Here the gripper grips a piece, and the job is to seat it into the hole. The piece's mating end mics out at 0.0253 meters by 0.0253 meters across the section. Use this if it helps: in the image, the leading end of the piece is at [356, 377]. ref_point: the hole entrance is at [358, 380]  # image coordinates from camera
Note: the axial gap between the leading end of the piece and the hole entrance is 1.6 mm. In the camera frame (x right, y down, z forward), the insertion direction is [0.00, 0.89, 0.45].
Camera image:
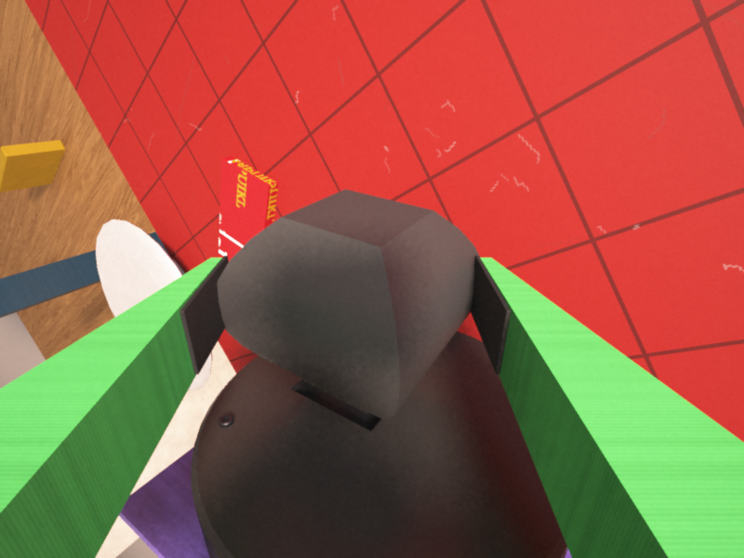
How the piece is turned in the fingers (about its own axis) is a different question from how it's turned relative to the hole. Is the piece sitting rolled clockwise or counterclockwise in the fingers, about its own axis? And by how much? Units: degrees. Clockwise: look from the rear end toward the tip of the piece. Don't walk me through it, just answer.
32° clockwise
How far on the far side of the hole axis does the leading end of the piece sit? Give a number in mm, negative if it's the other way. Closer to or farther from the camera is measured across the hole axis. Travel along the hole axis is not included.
-0.7
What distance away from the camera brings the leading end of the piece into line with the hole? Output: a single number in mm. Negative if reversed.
0.7
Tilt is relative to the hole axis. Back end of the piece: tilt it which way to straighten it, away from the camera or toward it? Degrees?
Away from the camera, 4°
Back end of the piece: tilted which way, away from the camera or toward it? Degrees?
Toward the camera, 4°
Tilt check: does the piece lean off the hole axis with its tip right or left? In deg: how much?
2° left
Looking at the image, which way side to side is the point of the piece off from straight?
Left
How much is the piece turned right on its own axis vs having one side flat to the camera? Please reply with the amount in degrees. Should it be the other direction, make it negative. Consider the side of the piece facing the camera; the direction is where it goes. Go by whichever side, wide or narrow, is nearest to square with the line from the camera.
-33
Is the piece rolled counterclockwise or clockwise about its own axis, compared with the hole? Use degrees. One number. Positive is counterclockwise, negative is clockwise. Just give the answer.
2
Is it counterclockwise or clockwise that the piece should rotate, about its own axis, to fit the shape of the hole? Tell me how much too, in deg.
2° clockwise
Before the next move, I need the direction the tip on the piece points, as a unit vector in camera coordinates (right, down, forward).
[-0.04, 0.86, 0.50]
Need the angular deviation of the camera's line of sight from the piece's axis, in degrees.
46
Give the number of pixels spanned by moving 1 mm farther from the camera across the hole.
2.1
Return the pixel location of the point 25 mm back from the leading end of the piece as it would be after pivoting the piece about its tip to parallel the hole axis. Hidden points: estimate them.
[354, 309]
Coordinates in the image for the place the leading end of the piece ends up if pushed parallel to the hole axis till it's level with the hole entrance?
[356, 381]
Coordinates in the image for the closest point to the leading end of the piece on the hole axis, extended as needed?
[358, 376]
